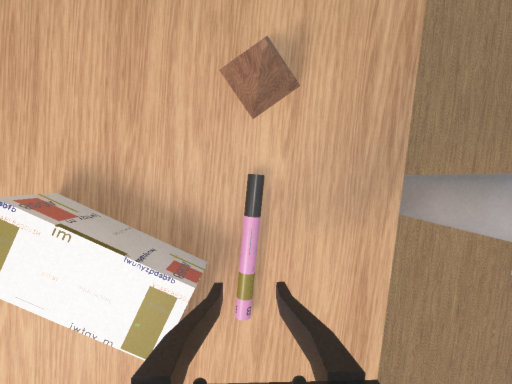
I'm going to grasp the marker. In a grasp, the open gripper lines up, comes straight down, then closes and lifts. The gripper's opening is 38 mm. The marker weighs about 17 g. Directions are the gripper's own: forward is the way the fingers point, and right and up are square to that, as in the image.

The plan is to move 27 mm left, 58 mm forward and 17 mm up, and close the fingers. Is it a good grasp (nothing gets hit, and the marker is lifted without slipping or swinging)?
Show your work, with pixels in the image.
Open fingertips: (201, 244) and (241, 244)
Their height above the table: 10 mm
Way in: a finger hits the marker at (247, 252).
Answer: No.

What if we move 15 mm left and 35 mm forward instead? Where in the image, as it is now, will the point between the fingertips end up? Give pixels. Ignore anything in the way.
(232, 271)

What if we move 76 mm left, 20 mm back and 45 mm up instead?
(124, 236)
